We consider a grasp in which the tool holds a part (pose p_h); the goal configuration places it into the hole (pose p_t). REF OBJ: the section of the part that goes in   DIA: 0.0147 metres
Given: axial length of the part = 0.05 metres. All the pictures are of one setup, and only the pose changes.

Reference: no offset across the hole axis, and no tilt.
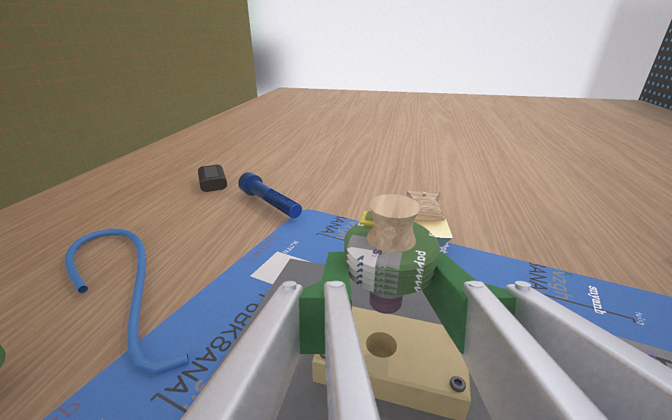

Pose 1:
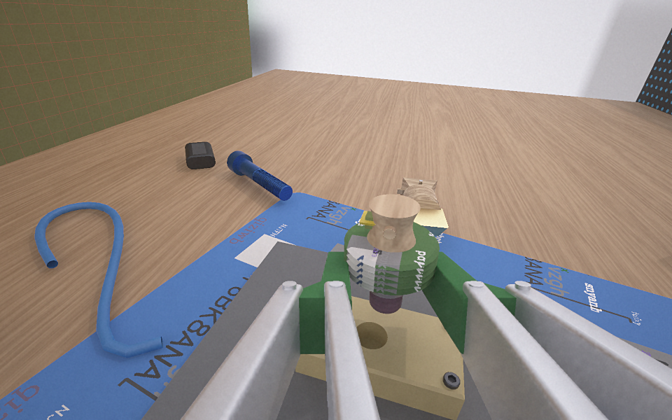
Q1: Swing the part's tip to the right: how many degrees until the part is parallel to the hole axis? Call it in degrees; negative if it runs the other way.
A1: -3
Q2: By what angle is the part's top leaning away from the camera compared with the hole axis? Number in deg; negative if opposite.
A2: 1
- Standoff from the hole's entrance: 14.5 mm
